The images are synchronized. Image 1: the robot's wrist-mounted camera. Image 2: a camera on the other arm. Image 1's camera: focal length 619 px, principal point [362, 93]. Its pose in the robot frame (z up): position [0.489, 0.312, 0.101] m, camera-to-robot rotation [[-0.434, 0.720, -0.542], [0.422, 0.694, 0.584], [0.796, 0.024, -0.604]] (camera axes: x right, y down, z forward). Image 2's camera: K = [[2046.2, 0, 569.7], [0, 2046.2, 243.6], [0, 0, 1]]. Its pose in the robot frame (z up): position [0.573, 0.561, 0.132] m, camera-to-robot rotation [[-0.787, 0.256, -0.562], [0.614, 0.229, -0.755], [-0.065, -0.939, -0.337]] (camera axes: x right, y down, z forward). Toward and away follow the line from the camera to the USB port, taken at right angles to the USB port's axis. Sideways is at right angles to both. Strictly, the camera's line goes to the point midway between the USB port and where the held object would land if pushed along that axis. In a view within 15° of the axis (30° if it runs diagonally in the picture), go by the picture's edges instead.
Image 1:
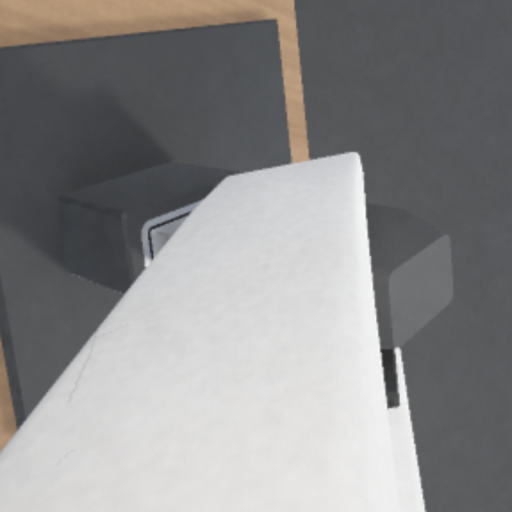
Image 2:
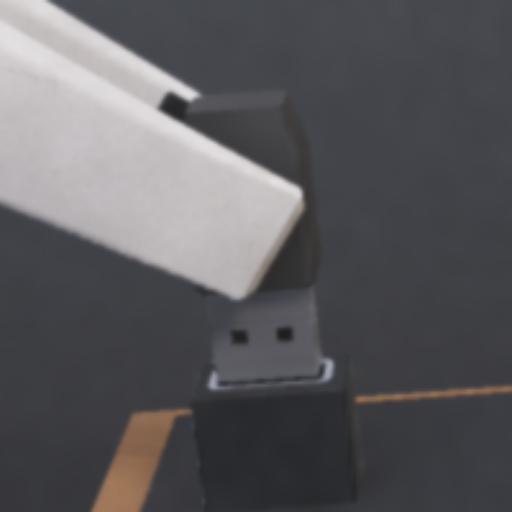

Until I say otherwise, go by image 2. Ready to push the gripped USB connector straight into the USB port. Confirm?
Yes. It's lined up and straight, so push it straight in.
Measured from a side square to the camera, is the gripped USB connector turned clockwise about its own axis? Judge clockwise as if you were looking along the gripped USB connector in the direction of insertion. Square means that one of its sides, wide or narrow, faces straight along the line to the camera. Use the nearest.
yes
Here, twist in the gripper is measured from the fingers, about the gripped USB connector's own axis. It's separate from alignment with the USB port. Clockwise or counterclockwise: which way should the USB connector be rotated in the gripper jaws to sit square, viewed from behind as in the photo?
Counterclockwise
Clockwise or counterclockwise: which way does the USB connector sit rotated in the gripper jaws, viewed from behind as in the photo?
Clockwise
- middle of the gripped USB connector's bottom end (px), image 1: [193, 231]
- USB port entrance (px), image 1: [193, 230]
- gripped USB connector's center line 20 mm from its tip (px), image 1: [314, 260]
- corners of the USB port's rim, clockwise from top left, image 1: [146, 228], [230, 195], [234, 233], [152, 270]
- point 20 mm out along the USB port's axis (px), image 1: [313, 261]
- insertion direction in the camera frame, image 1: [-0.80, -0.02, 0.60]
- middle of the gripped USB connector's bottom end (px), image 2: [269, 373]
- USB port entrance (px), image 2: [271, 374]
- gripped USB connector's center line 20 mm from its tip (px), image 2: [250, 213]
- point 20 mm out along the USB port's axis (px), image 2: [251, 214]
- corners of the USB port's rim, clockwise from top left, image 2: [221, 369], [327, 362], [323, 379], [215, 387]
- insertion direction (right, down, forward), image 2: [0.07, 0.94, 0.34]
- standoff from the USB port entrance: 0.0 cm
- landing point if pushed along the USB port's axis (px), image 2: [270, 374]
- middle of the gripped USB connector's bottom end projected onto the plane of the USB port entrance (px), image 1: [192, 230]
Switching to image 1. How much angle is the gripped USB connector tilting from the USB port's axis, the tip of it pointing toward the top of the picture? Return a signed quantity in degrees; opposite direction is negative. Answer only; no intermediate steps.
0
